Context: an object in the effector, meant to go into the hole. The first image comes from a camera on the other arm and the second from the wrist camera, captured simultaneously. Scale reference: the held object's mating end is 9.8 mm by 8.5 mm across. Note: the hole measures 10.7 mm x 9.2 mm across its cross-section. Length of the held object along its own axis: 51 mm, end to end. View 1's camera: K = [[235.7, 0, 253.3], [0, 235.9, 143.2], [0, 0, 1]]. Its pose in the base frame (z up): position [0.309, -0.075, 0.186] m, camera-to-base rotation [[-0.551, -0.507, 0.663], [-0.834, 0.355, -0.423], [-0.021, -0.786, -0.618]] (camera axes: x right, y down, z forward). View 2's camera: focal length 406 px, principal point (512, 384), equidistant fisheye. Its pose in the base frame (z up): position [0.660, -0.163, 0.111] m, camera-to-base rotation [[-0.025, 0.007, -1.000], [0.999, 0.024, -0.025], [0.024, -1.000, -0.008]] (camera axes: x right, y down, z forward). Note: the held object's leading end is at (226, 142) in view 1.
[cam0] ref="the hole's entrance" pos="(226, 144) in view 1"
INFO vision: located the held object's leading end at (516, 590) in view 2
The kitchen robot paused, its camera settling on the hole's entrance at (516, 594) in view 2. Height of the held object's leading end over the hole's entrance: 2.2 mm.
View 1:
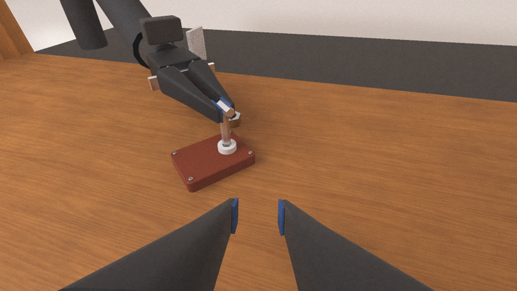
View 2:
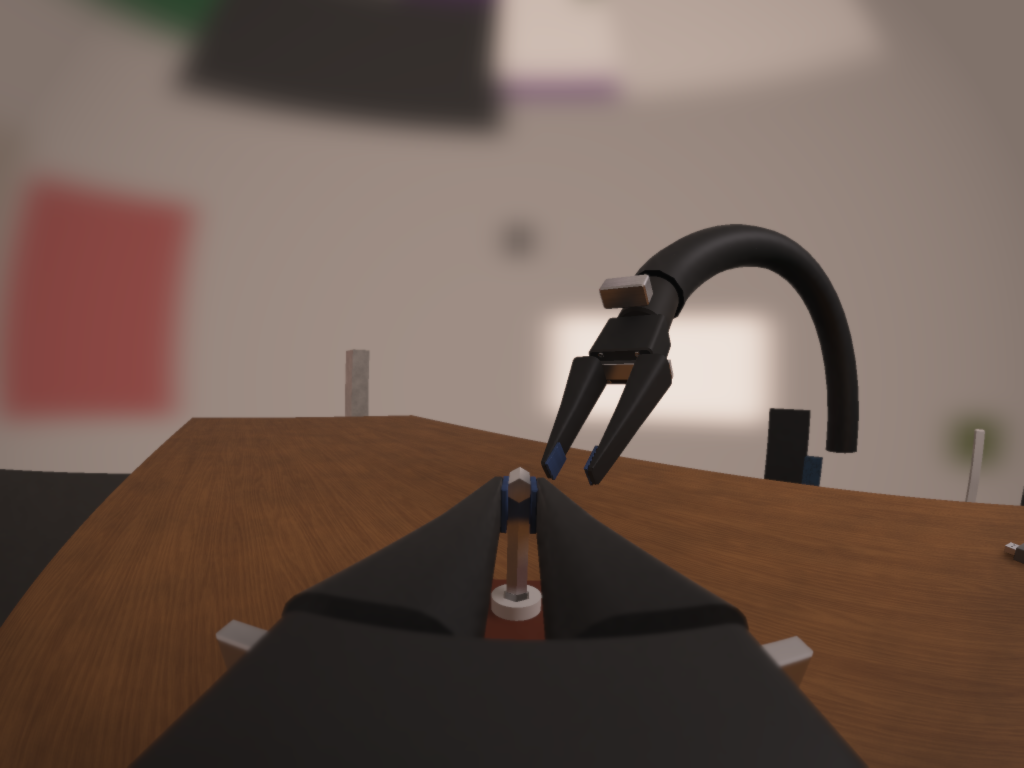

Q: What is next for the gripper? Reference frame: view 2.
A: It's lined up and straight, so guide it straight in.
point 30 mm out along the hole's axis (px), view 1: (224, 121)
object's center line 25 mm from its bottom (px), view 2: (518, 537)
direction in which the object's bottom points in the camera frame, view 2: [-0.02, 1.00, 0.00]
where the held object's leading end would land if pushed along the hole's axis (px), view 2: (516, 594)
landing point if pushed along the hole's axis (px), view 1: (226, 144)
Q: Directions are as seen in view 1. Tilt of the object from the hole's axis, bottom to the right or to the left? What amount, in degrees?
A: 0°
